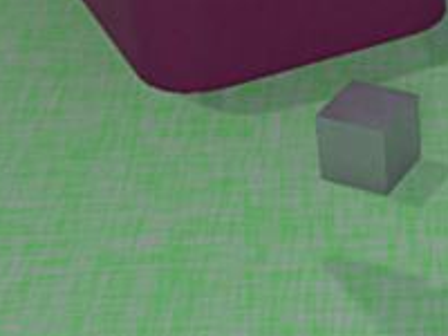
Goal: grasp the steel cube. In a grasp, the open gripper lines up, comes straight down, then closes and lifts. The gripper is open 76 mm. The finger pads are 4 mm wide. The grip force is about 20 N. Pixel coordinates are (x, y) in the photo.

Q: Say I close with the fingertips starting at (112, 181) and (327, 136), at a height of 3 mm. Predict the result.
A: A finger hits the steel cube on the way in.
